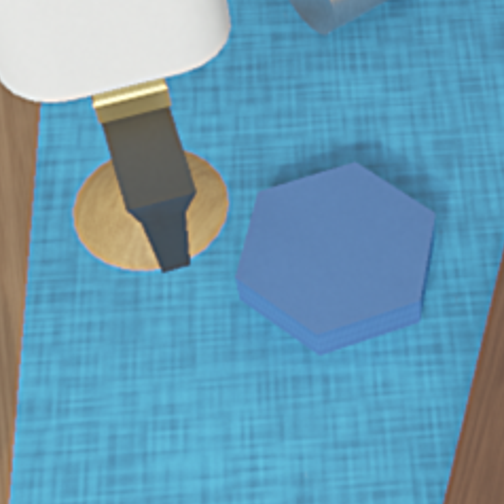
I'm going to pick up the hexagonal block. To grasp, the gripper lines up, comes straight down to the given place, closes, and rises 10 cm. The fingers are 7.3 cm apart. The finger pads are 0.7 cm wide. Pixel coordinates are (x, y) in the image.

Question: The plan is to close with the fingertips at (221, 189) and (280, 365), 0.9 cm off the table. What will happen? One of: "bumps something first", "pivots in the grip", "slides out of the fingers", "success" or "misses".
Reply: slides out of the fingers
